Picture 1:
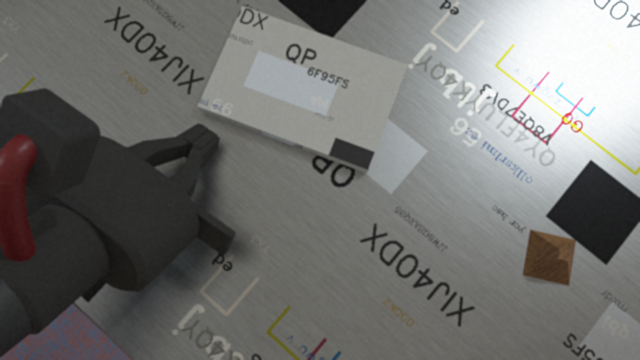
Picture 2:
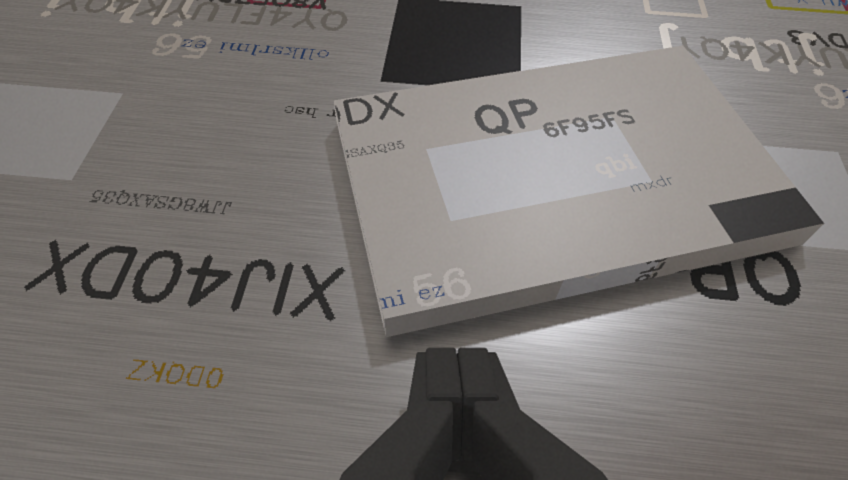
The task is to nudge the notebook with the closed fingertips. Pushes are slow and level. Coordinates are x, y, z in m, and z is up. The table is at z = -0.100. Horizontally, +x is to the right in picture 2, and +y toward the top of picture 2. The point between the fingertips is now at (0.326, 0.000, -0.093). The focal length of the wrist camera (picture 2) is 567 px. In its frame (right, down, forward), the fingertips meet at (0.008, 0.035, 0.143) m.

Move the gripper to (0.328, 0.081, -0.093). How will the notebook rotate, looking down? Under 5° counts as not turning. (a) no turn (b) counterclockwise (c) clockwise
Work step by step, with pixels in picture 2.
The push goes from (455, 377) to (452, 143).
In picture 2, it goes mostly up.
The center of mass is at (557, 169).
The push's line passes left of the center of mass.
Pushing up, left of the center of mass, turns it clockwise.
Answer: c
